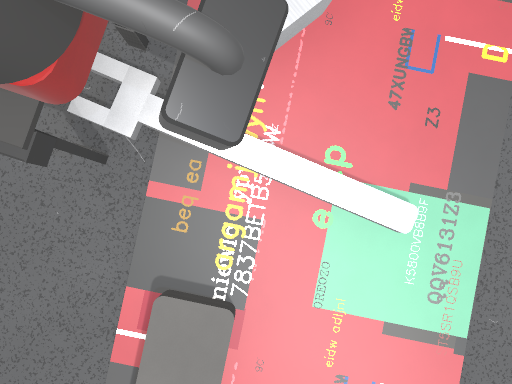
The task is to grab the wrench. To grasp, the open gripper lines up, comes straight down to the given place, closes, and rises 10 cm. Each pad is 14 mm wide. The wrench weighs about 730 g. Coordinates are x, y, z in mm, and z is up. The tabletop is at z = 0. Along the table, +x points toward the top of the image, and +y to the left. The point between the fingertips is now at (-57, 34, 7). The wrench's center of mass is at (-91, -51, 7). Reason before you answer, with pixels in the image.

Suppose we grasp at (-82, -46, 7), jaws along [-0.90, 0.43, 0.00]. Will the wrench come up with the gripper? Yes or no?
Open fingertips: (199, 183) and (248, 83)
Their height above the table: 7 mm
Way in: clear.
The fingers overlap it by 6 mm from their tips.
Width at the pads: 22 mm
Once gripped, the pads press on it head-on.
Weight: about 730 g
Center of mass: (231, 145), 9 mm horizontally from the middle of where it's gripped
The pads can hold that.
Answer: Yes
